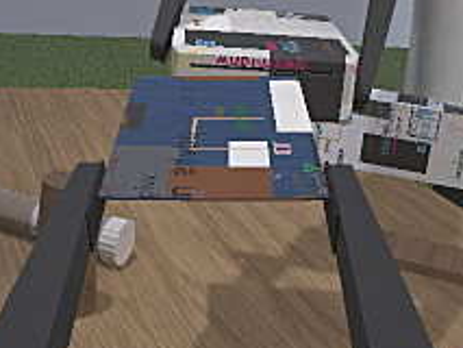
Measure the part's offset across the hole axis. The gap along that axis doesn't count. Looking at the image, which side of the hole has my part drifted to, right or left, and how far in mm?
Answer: Left, 16.8 mm
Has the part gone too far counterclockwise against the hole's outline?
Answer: Yes
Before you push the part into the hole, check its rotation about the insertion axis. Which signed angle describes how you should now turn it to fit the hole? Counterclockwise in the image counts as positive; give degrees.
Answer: -4.0°
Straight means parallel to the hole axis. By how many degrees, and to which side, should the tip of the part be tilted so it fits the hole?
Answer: 2.5° to the left
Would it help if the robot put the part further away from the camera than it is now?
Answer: Yes
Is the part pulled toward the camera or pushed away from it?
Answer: pulled
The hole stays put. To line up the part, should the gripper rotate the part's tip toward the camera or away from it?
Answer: Rotate the tip 2.9° away from the camera.
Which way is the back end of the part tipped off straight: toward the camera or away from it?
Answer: The back end is tipped away from the camera.
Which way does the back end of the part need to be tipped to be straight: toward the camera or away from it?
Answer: The back end needs to be tipped toward the camera.
